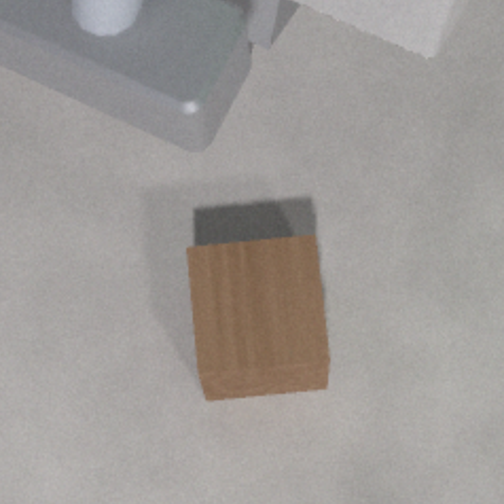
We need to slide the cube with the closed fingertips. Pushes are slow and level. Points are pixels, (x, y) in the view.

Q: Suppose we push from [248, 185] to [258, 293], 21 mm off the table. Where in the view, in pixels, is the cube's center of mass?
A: [259, 320]

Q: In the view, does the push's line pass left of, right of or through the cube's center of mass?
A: Through it

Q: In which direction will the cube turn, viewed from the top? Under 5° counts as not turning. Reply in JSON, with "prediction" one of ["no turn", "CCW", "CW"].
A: {"prediction": "no turn"}
